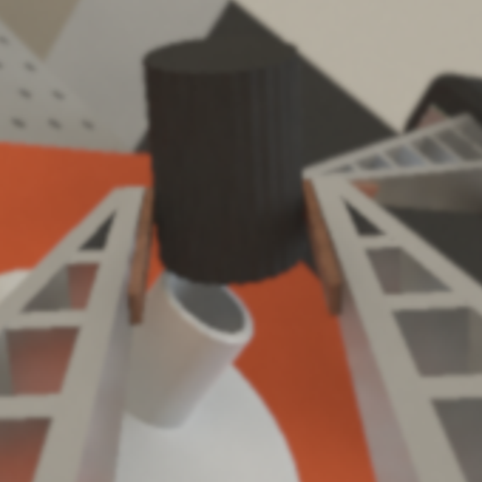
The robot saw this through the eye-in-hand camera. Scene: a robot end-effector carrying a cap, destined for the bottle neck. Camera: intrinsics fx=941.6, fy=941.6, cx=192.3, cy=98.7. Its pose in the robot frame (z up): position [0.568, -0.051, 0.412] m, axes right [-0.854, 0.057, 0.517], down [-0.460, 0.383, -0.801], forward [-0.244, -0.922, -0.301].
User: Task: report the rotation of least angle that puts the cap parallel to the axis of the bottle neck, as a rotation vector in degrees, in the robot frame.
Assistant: [-7, -34, 0]
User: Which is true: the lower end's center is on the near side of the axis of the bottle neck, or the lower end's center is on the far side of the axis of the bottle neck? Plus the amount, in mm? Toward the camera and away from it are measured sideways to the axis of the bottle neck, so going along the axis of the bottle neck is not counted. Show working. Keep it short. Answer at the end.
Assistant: Lower end at (231, 251), bottle neck at (207, 301)
Gap along the axis ≈ 6.1 mm
Pushed straight on, it lands at (208, 283)
Its miss has a component of 14.8 px to the far side
Scale that way ≈ 3.2 px/mm
Offset = 14.8 / 3.2 = 4.6 mm
Answer: Far side, 4.6 mm
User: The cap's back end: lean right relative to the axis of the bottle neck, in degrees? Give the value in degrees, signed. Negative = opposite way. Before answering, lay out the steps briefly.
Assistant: Lower end at (231, 251)
20 mm back along its center line: (223, 117)
If it were straight, that would be at (309, 140)
The difference has a component of 83.1 px left
At about 7.39 px/mm, that's 83.1 / 7.39 = 11.2 mm
Its back end leans asin(11.2 / 20) = 34° that way, so its lower end points right
Answer: -34
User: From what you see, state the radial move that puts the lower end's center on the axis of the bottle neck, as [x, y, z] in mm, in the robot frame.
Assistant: [0.6, 4.8, 0.0]
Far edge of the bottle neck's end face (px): (221, 281)
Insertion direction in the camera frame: [-0.52, 0.80, 0.30]
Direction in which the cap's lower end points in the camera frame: [0.06, 0.96, 0.28]
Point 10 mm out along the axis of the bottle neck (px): (246, 247)
